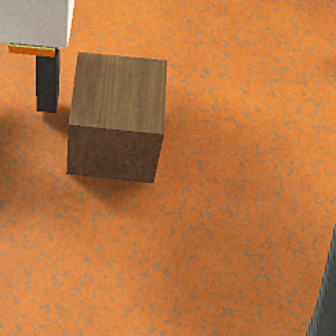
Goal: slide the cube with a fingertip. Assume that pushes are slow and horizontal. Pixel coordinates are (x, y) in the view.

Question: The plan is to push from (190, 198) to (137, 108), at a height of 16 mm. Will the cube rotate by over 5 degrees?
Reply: Yes.
